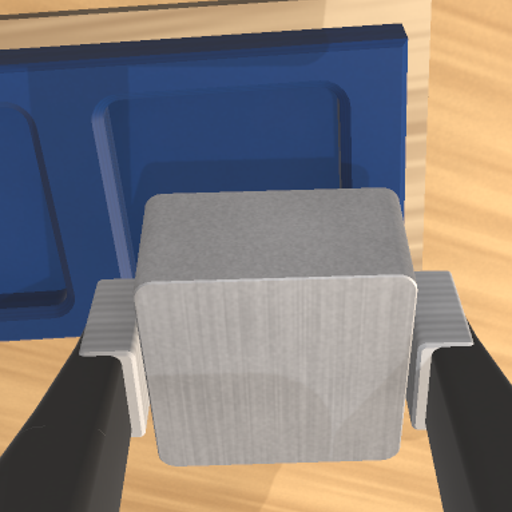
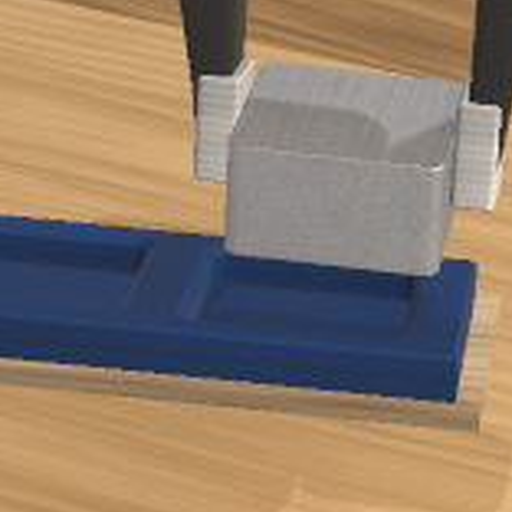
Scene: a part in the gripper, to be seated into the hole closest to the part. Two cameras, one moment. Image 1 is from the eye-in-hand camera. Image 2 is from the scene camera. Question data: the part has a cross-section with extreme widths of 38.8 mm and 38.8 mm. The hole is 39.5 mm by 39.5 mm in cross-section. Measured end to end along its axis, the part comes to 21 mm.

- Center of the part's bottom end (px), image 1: (274, 288)
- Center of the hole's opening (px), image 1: (230, 205)
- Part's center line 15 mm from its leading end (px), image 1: (276, 351)
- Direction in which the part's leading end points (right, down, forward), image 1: [-0.03, -0.68, 0.73]
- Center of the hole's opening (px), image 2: (304, 290)
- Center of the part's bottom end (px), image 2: (344, 219)
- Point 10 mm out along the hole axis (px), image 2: (308, 239)
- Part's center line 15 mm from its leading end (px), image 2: (349, 144)
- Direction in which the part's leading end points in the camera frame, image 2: [-0.06, 0.89, 0.44]
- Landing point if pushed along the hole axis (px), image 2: (338, 306)
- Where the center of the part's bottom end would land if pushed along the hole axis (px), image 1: (273, 237)

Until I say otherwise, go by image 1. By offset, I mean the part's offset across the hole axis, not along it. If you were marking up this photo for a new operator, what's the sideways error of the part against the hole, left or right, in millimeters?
Right, 8 mm

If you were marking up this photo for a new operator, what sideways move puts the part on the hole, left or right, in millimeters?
Left, 8 mm

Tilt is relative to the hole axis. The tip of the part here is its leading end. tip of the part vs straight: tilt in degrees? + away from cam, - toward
-7°

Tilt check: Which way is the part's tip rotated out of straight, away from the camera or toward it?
The tip is rotated 7° toward the camera.

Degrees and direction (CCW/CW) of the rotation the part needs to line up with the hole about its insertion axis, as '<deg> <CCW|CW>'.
2 CCW

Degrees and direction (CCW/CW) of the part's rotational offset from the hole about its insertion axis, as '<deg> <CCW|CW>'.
2 CW

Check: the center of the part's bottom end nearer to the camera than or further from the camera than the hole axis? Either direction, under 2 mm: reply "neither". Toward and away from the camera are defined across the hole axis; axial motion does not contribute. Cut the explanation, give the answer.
Further

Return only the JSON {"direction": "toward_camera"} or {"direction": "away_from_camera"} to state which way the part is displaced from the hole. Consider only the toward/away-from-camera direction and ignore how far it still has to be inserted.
{"direction": "away_from_camera"}

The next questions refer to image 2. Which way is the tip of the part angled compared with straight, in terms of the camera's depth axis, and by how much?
Away from the camera, 7°

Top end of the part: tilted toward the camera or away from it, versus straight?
Toward

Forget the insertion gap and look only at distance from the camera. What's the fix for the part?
Move it away from the camera.
